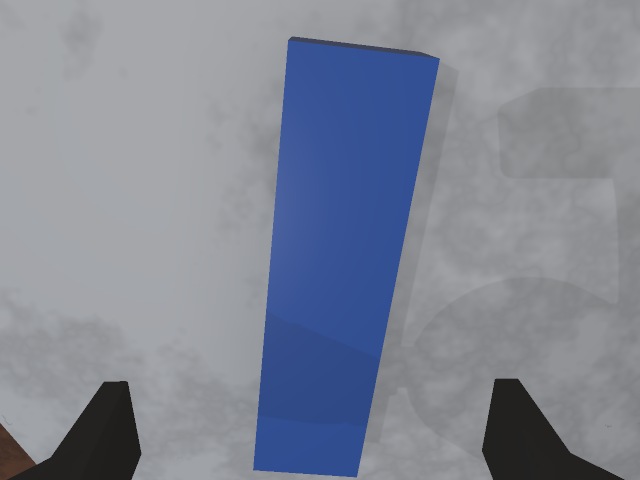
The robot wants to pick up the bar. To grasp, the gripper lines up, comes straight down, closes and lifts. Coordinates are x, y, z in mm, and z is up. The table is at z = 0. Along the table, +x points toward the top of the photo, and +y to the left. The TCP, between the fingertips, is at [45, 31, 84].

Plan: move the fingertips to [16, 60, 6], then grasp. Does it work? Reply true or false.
false

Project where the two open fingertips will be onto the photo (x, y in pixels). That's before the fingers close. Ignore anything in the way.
[135, 331] and [343, 330]

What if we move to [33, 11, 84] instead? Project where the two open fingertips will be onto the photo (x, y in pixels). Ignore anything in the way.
[226, 454] and [564, 451]

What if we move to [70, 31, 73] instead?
[133, 298] and [488, 297]

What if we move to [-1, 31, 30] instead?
[200, 408] and [424, 406]
